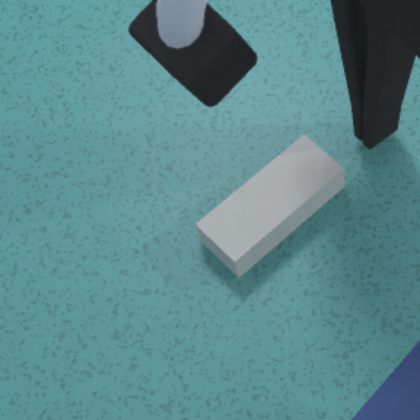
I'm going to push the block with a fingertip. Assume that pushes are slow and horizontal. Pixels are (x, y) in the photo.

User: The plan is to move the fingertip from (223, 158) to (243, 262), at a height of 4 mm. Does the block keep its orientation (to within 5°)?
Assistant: No.
